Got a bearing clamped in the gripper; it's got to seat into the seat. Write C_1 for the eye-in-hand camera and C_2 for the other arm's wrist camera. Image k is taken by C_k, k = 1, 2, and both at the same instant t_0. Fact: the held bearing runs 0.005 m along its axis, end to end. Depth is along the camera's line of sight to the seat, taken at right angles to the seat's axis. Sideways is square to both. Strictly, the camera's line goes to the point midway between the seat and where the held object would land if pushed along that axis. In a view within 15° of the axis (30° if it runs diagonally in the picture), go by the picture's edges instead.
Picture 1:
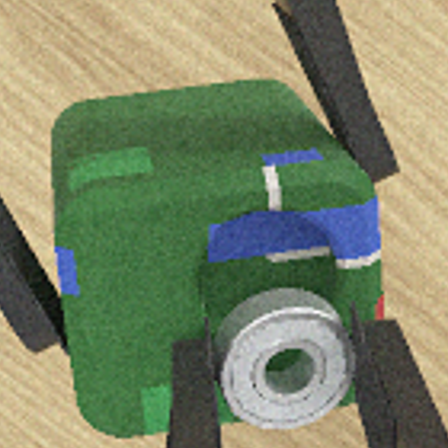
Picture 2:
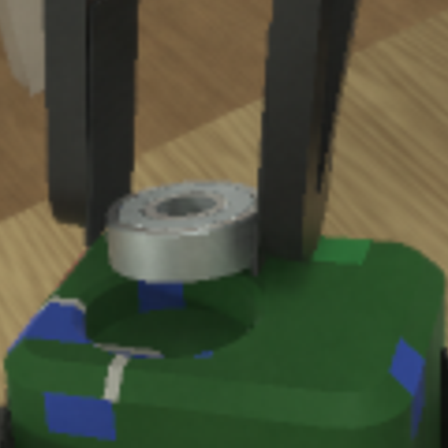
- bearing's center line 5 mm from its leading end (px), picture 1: (288, 369)
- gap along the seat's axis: 2.0 mm
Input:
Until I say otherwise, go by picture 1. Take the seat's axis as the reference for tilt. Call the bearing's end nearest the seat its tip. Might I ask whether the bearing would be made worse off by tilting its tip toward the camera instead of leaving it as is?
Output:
Yes
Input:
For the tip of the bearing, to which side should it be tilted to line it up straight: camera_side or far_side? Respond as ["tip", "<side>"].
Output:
["tip", "far_side"]
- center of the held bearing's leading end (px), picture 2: (190, 251)
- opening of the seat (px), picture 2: (168, 307)
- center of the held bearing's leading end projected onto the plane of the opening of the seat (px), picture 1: (275, 342)
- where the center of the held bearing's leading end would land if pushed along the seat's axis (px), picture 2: (191, 267)
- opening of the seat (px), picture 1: (269, 280)
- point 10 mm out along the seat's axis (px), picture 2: (161, 224)
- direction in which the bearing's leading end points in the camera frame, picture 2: [0.12, 0.95, 0.29]
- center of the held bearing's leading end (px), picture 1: (278, 349)
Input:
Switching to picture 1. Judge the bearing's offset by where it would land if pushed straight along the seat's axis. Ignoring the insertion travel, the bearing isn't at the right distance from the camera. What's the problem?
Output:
It's too far from the camera.
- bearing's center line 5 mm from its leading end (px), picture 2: (185, 209)
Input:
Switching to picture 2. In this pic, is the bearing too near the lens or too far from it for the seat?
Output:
Too far
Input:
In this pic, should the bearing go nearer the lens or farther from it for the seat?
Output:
Nearer
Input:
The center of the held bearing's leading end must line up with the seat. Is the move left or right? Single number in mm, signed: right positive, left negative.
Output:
-2.9
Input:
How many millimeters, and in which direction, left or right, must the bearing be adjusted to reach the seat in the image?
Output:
2.9 mm, left
